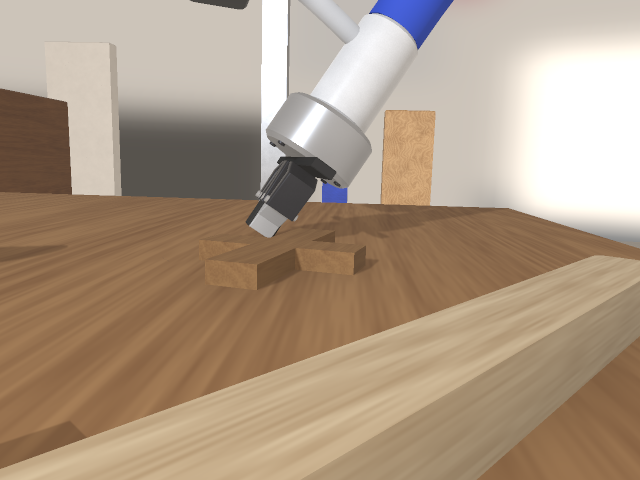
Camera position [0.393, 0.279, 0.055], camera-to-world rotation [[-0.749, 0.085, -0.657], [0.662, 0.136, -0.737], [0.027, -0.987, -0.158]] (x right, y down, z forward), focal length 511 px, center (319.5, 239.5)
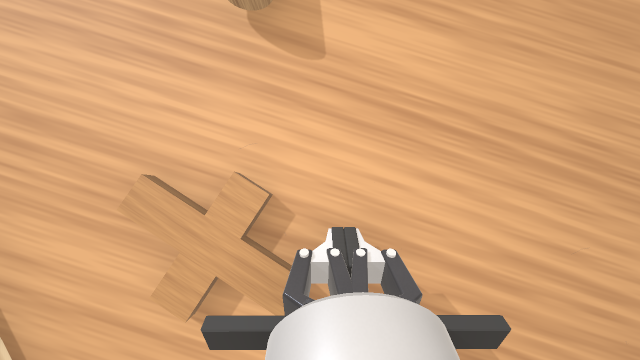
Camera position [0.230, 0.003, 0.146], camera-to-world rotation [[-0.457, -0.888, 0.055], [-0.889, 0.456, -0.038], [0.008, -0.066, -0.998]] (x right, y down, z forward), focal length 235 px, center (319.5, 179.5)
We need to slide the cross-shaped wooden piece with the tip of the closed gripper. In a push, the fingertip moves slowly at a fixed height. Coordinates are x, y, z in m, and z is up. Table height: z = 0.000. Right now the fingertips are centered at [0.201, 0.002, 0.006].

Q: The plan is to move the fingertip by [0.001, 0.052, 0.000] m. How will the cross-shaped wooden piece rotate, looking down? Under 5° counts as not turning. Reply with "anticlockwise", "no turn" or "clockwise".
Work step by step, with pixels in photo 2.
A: The push goes from [342, 238] to [262, 279].
In photo 2, it goes mostly left.
The center of mass is at [214, 243].
The push's line passes below the center of mass.
Pushing left, below the center of mass, turns it clockwise.
Answer: clockwise
